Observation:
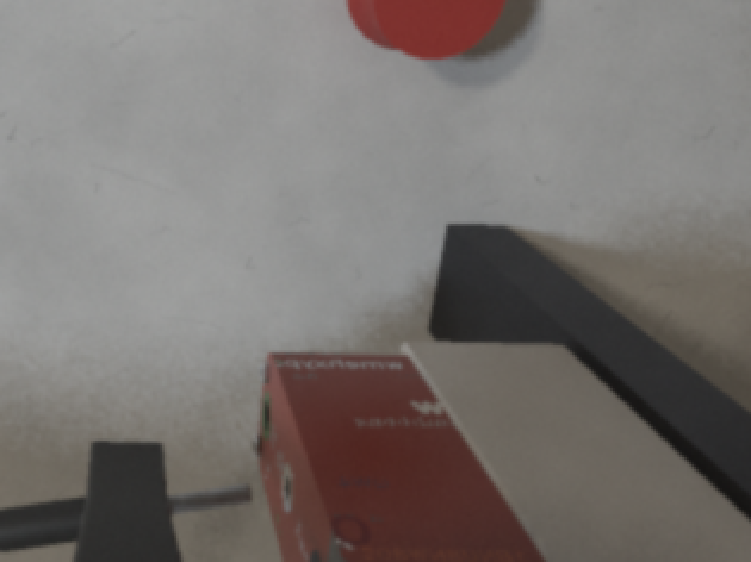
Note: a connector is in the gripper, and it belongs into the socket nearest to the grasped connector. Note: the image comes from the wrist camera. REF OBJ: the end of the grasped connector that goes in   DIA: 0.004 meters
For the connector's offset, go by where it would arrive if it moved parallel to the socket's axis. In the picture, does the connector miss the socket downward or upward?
It misses downward in the picture.

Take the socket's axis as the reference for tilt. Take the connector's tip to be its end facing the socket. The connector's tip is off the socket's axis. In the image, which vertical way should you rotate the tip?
Down

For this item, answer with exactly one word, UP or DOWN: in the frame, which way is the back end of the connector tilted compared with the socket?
DOWN

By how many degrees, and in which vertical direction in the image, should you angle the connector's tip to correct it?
10° down
